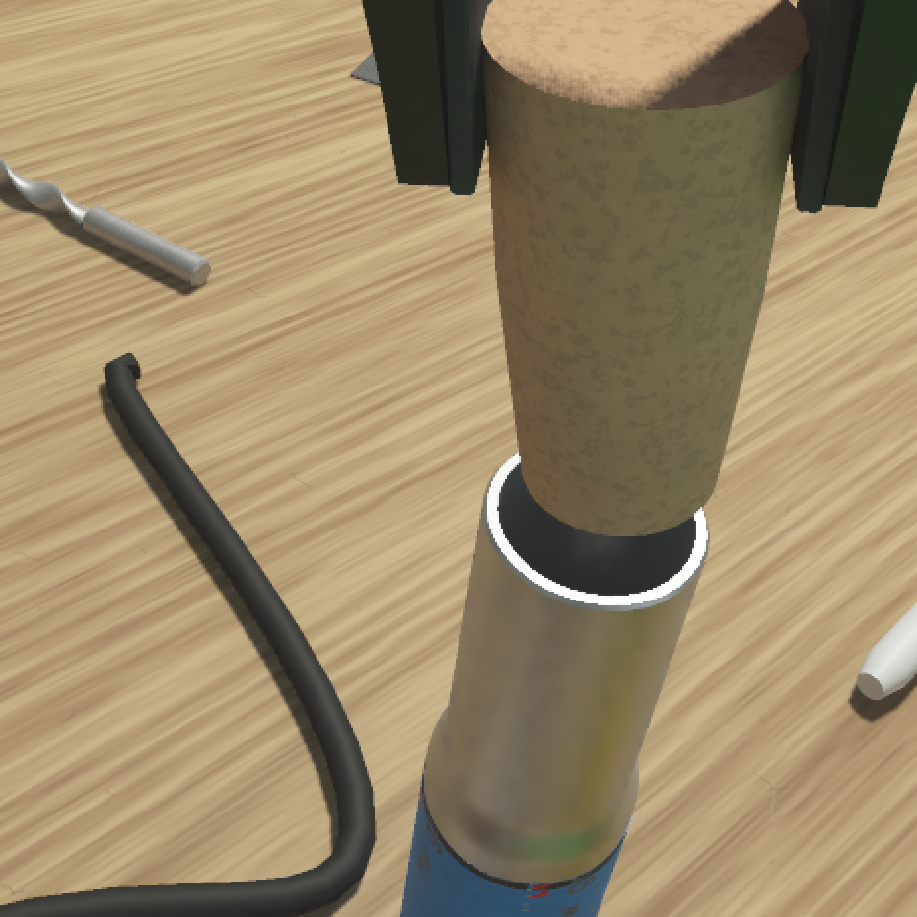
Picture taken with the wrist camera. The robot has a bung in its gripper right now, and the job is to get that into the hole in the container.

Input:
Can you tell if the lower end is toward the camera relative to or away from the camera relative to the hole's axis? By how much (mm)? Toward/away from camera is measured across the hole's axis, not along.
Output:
toward, 14 mm

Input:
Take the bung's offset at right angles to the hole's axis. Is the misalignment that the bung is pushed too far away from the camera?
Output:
No

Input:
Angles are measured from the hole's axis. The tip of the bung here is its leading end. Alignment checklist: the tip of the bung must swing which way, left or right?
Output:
left

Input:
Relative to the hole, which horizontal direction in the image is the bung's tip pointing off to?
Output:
Right
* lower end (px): (619,461)
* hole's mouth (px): (597,515)
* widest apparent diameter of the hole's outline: 202 px
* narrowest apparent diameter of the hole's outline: 148 px
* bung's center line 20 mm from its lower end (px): (630,262)
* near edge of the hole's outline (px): (577,591)
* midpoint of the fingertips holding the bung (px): (637,146)
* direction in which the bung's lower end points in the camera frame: [0.00, 0.77, 0.64]
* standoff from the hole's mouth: 21 mm
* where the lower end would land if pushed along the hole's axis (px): (577,623)
